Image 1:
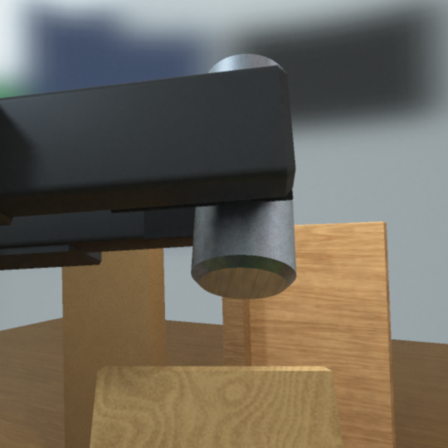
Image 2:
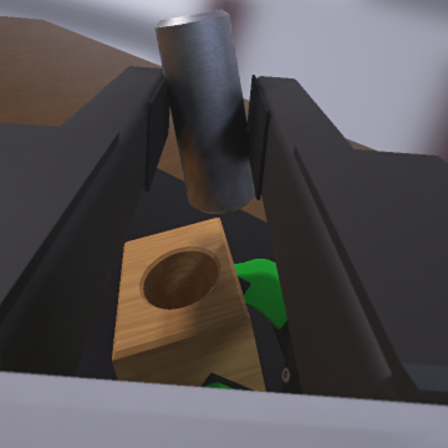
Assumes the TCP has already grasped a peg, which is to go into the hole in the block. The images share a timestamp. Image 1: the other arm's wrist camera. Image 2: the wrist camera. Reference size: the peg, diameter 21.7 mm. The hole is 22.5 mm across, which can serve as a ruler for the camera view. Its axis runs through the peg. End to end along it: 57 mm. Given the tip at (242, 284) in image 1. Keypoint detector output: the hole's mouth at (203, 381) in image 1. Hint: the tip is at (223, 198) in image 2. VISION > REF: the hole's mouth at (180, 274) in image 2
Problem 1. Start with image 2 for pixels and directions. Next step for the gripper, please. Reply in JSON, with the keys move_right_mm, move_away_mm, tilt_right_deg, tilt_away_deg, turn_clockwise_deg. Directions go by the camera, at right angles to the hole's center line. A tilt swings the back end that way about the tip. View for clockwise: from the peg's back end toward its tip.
{"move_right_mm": -18.0, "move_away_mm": -7.7, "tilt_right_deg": -2, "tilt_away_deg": -4, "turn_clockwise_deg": 0}
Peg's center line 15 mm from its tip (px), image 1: (243, 220)
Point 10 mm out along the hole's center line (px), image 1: (202, 337)
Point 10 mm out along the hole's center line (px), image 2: (172, 245)
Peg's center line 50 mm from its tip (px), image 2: (195, 38)
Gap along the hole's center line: 0.0158 m
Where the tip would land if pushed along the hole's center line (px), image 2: (233, 241)
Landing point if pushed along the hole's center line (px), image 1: (247, 362)
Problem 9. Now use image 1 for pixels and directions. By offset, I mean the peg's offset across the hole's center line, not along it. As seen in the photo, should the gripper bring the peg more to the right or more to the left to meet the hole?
It should bring it more to the left.
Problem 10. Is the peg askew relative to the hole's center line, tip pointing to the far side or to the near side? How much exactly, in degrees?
Far side, 2 deg
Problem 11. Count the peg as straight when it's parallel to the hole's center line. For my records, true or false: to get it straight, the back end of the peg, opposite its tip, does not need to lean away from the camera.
False
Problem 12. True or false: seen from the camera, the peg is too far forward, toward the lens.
True
